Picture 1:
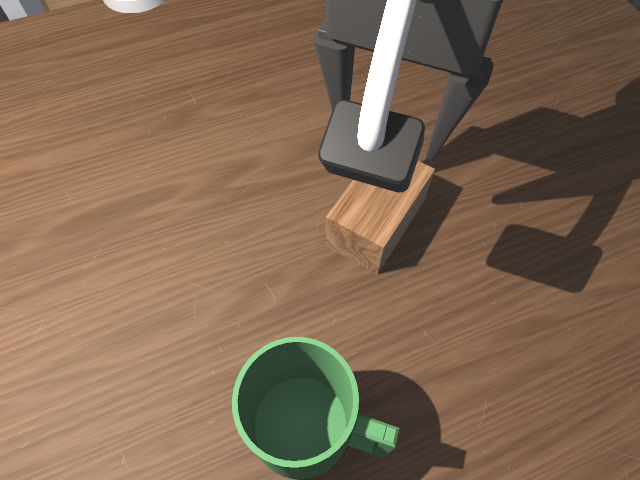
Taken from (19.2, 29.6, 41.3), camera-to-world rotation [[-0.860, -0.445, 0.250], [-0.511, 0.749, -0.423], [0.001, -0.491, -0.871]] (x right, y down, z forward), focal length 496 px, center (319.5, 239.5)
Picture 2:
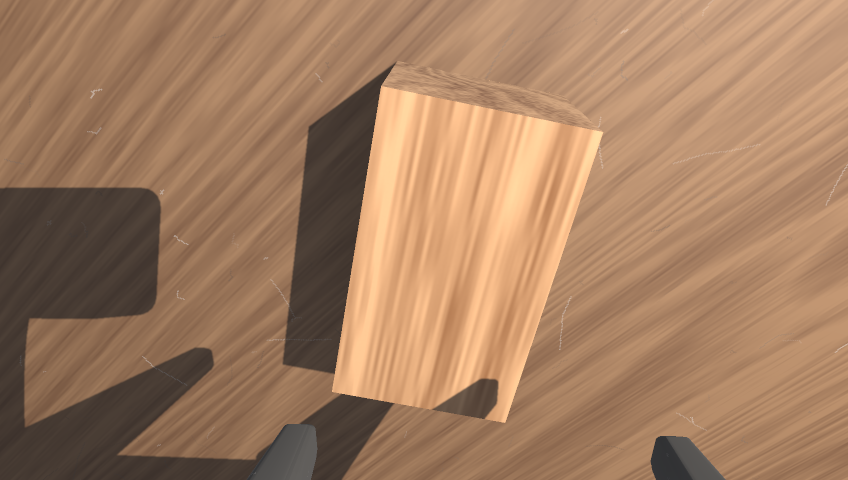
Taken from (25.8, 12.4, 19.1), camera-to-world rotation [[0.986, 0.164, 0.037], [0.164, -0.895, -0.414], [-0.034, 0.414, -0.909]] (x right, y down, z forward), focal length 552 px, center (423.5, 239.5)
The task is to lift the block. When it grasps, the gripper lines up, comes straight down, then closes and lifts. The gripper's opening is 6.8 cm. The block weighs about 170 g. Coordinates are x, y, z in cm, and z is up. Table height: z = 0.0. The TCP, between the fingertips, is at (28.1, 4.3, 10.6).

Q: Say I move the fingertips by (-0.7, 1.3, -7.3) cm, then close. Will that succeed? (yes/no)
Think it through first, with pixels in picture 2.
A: Open fingertips: (347, 233) and (565, 238)
Their height above the table: 3.3 cm
Way in: clear.
The fingers overlap it by 1.9 cm from their tips.
Width at the pads: 5.8 cm
Once gripped, the pads press on it about 10° from head-on.
Weight: about 170 g
Center of mass: (450, 239), 0.5 cm horizontally from the middle of where it's gripped
The pads can hold that.
Answer: yes

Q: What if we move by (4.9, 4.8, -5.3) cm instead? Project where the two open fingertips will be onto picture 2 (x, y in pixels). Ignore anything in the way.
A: (562, 178) and (830, 184)

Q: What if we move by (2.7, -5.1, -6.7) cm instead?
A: (421, 416) and (614, 422)

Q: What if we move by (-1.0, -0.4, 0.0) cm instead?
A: (265, 445) and (597, 456)

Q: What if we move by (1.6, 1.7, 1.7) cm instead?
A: (401, 452) and (823, 466)

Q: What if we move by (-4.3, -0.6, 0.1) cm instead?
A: (105, 430) and (437, 441)

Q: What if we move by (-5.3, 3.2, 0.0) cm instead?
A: (33, 256) and (418, 266)
